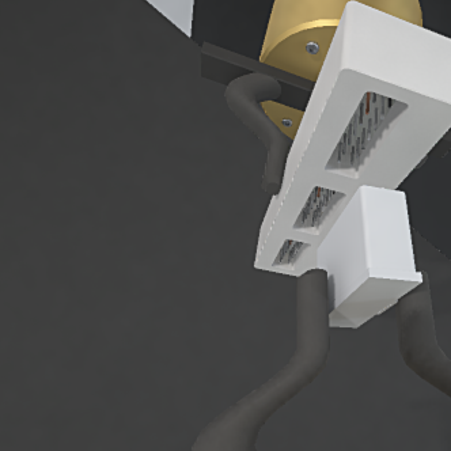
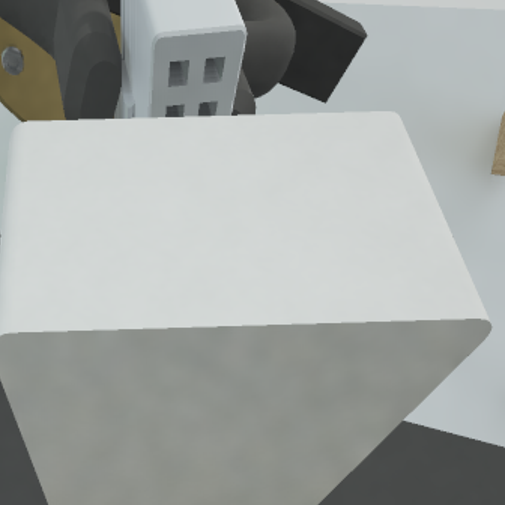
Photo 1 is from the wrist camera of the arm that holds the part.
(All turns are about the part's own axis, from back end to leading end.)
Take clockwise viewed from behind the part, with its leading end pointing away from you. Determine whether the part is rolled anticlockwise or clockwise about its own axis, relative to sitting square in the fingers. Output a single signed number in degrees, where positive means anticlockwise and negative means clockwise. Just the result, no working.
-20

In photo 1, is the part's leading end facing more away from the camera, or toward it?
Away
